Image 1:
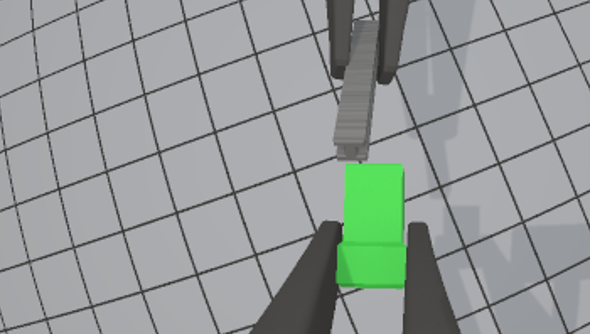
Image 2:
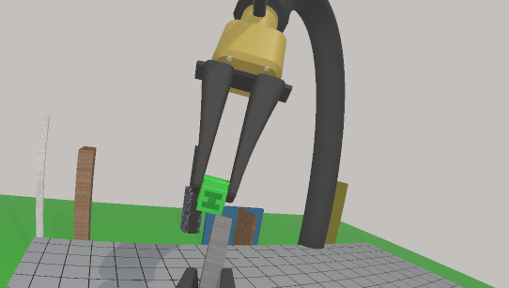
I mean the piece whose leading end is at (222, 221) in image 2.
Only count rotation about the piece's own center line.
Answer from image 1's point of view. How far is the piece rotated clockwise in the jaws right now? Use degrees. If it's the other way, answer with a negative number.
-15
